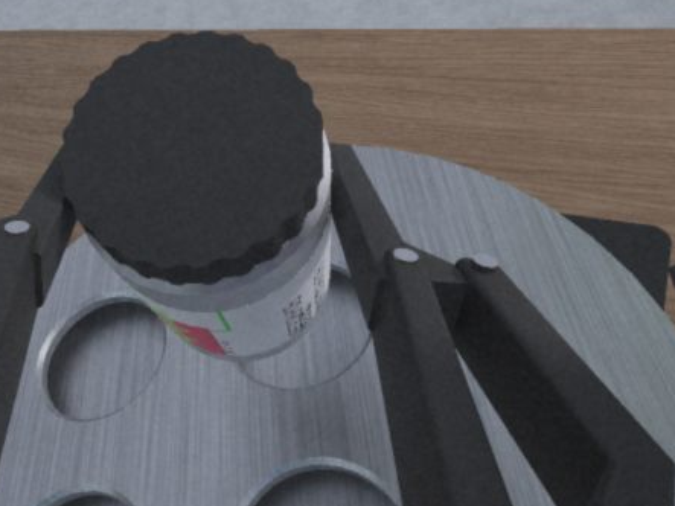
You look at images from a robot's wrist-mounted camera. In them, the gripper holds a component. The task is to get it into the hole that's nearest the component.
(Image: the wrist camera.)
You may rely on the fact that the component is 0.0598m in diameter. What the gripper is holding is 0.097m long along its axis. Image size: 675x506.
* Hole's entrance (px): (296, 317)
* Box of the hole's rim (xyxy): [226, 257, 370, 385]
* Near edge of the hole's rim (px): (327, 377)
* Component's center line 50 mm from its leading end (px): (220, 222)
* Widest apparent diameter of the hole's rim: 147 px
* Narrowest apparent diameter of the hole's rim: 125 px
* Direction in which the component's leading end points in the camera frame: [0.17, 0.40, 0.90]
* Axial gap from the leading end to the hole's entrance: 55.2 mm
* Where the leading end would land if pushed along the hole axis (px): (282, 352)
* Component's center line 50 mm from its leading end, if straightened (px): (190, 179)
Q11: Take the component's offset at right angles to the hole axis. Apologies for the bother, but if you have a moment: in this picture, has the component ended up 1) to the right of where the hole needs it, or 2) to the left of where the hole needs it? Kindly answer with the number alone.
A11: 2
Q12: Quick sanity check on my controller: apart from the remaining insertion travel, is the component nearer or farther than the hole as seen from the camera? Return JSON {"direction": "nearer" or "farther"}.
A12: {"direction": "nearer"}
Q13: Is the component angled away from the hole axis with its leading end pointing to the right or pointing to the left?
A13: Left
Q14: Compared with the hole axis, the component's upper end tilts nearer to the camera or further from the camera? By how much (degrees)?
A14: Nearer, 21 degrees
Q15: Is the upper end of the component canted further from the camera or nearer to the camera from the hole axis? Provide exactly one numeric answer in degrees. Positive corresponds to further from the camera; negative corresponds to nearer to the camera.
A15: -21
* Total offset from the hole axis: 16.6 mm
